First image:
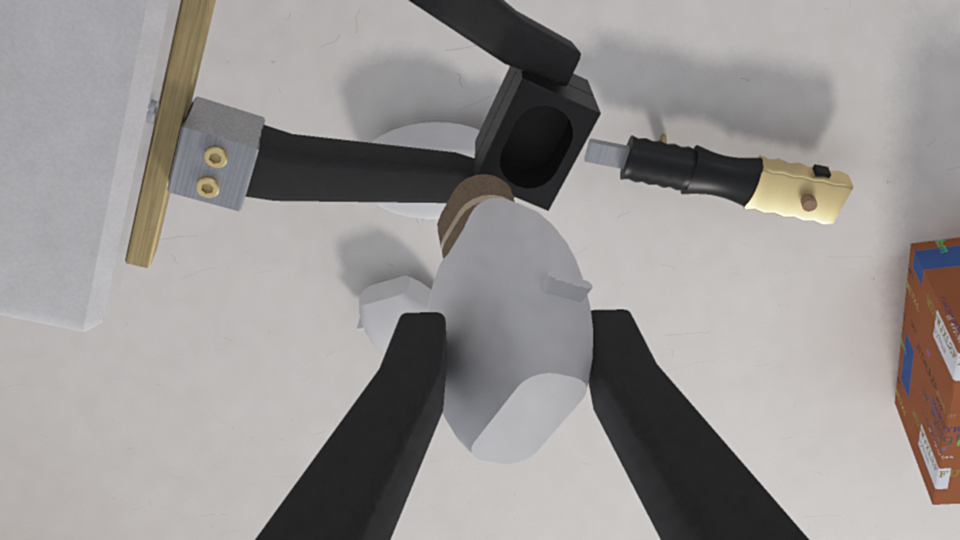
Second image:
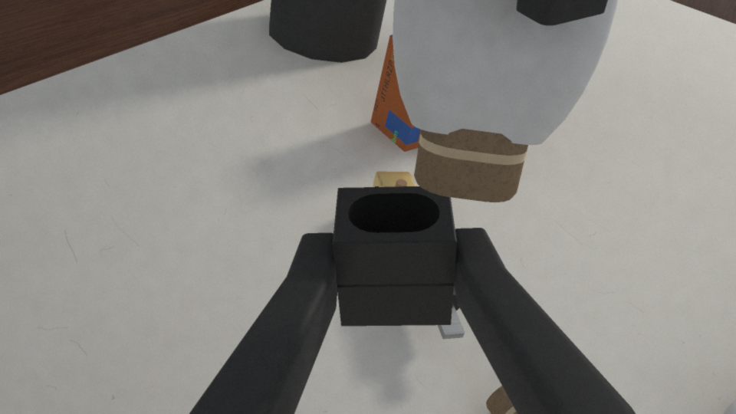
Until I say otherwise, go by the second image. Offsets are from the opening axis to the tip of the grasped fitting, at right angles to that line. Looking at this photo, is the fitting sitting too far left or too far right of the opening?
It's sitting too far right.

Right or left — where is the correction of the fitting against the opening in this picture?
Left

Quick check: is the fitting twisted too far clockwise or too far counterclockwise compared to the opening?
clockwise

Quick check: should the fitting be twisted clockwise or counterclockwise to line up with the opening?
counterclockwise

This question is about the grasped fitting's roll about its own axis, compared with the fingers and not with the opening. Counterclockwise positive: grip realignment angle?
+29°

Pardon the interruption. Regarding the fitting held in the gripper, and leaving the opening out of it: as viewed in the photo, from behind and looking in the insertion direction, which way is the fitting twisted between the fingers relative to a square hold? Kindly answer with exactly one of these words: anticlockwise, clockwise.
clockwise

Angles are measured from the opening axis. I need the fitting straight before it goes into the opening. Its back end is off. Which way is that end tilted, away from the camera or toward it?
Away from the camera.

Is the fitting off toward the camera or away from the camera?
toward the camera

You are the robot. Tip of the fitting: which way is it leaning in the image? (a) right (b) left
b
